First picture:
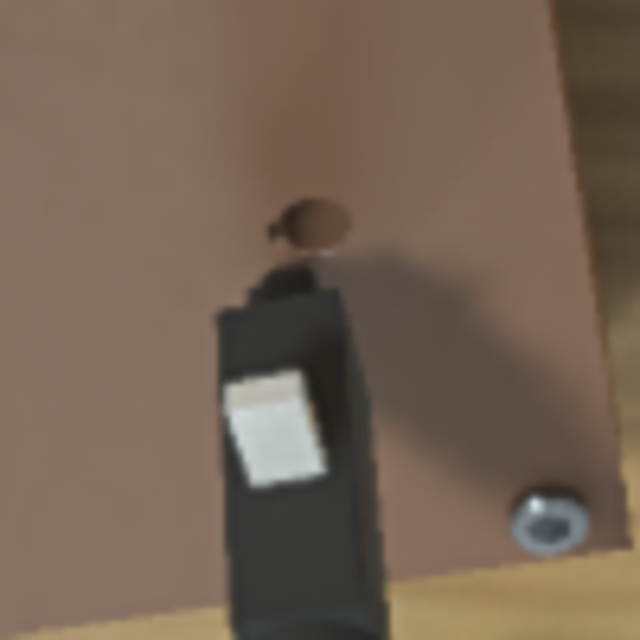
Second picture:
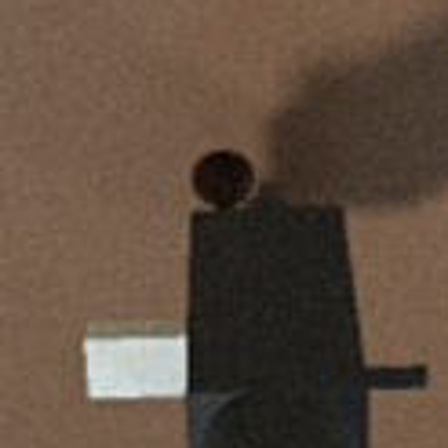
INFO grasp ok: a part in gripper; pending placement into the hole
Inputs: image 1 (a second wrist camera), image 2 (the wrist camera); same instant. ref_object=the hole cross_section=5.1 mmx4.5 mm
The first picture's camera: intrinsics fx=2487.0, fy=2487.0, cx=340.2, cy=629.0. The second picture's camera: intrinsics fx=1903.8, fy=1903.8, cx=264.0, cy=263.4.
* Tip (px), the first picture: (289, 285)
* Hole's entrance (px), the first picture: (315, 227)
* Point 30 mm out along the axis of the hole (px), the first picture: (325, 614)
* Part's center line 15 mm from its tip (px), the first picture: (302, 471)
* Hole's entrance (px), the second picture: (224, 179)
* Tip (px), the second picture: (266, 218)
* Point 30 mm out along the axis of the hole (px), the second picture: (213, 423)
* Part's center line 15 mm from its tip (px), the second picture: (271, 324)
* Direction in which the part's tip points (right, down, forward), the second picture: [-0.02, -0.46, 0.89]
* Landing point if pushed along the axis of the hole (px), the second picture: (266, 206)
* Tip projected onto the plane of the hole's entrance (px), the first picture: (289, 265)

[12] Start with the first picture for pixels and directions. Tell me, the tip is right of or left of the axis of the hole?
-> Left

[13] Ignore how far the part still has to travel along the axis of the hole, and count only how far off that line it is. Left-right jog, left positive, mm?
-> -1.6 mm

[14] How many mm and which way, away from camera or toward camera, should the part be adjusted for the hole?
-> 3.2 mm toward the camera.

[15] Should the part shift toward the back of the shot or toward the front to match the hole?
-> Toward the front

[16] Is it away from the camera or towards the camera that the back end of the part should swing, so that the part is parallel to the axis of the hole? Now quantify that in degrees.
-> Towards, 1°

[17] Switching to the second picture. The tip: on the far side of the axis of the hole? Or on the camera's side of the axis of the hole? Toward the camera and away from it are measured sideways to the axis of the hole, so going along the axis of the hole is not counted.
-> Far side

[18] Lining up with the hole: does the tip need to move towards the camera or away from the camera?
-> Towards
